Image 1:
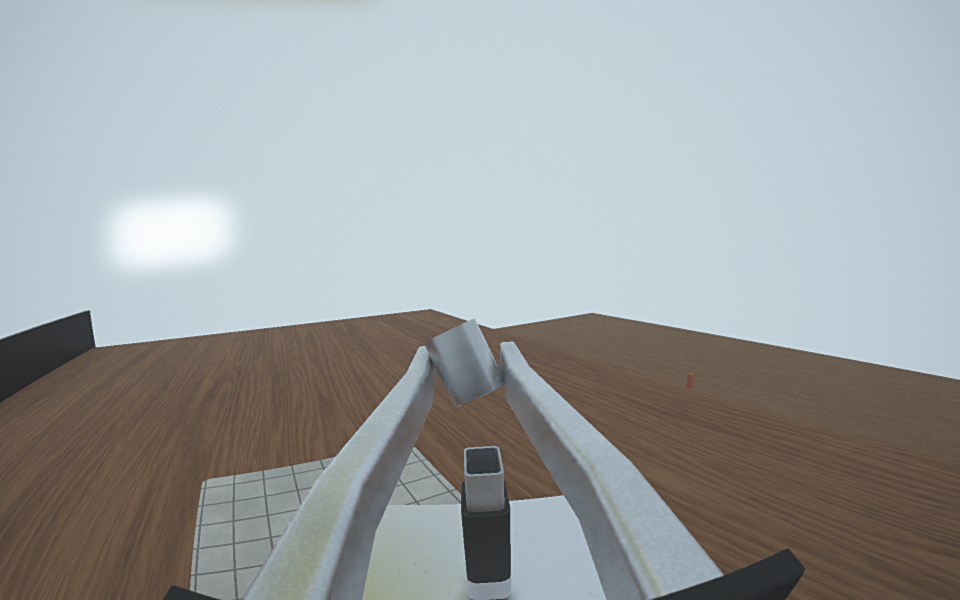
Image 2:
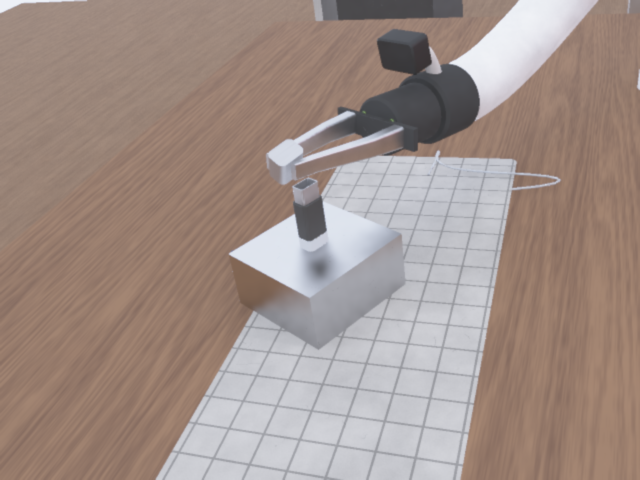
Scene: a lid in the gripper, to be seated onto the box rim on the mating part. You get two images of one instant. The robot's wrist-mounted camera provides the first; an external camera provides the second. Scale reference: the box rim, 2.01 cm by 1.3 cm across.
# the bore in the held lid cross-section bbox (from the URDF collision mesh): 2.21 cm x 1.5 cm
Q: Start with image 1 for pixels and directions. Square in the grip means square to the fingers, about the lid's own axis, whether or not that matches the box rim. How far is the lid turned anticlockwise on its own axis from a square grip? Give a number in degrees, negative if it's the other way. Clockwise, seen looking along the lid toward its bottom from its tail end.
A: -4
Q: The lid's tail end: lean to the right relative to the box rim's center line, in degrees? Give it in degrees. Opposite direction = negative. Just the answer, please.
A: -23
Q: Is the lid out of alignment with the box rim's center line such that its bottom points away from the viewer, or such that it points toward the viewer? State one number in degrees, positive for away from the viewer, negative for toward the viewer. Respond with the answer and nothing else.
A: -11
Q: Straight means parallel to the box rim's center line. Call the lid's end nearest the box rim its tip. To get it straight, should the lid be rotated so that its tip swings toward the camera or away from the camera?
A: Away from the camera
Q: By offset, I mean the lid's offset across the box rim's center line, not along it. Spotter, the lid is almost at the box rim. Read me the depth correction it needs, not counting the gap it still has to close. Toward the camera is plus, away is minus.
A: +17 mm
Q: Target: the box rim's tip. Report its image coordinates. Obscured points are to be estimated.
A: [482, 460]
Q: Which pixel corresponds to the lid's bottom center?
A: [480, 390]
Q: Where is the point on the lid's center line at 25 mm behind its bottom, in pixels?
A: [450, 330]
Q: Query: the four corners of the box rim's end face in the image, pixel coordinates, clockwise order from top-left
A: [463, 447], [498, 445], [504, 474], [464, 476]
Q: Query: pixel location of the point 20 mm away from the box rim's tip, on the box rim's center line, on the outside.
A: [480, 409]
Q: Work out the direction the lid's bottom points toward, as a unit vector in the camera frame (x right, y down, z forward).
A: [0.44, 0.90, -0.05]
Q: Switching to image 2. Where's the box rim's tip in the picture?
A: [304, 184]
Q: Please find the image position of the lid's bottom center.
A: [286, 171]
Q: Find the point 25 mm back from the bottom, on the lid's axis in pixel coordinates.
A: [285, 152]
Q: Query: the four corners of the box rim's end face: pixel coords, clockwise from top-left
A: [291, 186], [308, 177], [318, 181], [301, 190]
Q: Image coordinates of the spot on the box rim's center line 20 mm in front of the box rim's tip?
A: [301, 163]
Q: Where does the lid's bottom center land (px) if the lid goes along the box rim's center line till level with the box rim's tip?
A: [290, 192]
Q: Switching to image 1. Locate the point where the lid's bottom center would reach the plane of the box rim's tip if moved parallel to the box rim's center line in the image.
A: [482, 438]
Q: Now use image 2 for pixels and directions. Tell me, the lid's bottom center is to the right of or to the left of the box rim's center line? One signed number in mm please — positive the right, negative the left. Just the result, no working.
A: -14
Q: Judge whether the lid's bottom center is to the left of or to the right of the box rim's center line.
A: left
